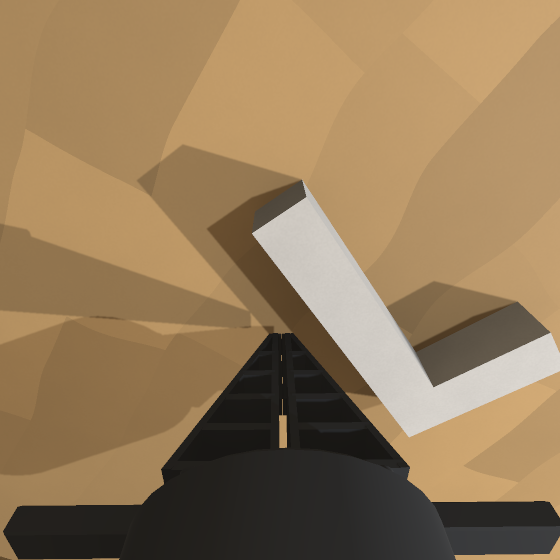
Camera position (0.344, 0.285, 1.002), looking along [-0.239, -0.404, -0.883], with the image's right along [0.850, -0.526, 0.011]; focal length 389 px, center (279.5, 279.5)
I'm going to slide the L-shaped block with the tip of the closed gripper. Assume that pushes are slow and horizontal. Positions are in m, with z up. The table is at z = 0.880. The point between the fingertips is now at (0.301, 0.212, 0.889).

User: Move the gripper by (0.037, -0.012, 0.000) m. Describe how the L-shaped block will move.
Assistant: It slides, and turns clockwise by about 15° (seen from above).
